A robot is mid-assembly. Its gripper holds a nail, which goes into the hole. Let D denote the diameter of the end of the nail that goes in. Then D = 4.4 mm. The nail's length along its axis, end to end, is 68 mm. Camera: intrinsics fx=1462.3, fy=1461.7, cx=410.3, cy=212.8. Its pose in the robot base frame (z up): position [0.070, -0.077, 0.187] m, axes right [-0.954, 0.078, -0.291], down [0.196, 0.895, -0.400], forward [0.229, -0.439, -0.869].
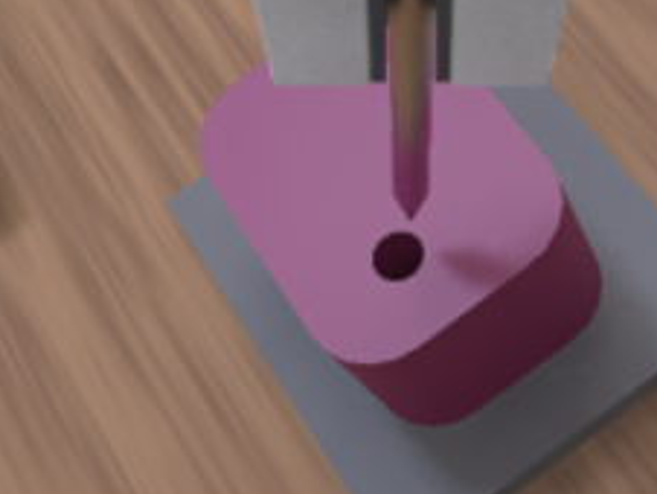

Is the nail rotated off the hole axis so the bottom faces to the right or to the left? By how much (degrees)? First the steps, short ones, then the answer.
Bottom at [410, 218]
30 mm back along its center line: [410, 64]
If it were straight, that would be at [322, 98]
The difference has a component of 83.9 px to the right
At about 9.67 px/mm, that's 83.9 / 9.67 = 8.7 mm
Its top leans asin(8.7 / 30) = 17° that way, so its bottom points to the left
Final answer: Left, 17°

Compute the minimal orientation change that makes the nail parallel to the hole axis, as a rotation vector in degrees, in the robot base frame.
[-5, 17, 0]

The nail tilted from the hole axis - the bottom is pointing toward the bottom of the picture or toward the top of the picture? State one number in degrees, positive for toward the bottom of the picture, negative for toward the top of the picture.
6

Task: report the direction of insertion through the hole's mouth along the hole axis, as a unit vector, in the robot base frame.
[0.00, 0.00, -1.00]

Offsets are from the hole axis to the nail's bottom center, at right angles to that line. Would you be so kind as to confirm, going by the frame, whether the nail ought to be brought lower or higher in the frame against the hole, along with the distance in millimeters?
Lower, 2.0 mm

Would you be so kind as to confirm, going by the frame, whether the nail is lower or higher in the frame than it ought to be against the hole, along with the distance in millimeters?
Higher, 2.0 mm

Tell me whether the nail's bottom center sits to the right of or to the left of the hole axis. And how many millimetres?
Right, 3.4 mm

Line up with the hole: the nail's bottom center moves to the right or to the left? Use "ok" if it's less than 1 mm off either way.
Left

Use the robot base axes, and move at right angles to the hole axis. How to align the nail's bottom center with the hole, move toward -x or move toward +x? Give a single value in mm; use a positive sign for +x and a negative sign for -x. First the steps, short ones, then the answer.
Move to the right ≈ -3.4 mm, along [-1.00, 0.08, 0.00]
Move toward the bottom of the picture ≈ 2.0 mm, along [0.08, 1.00, 0.00]
x: -3.4 × -1.0 + 2.0 × 0.08 = 3.6 mm
Final answer: 3.6

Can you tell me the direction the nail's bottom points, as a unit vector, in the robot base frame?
[0.30, 0.08, -0.95]

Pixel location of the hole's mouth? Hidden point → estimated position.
[398, 256]

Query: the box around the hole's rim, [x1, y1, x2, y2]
[371, 230, 424, 282]

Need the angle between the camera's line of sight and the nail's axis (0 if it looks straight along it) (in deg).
31°

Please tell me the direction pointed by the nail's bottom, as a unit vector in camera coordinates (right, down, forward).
[0.00, 0.51, 0.86]

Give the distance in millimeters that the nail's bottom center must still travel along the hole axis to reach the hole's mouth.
5.8 mm

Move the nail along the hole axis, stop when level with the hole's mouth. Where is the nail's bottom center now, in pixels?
[424, 237]
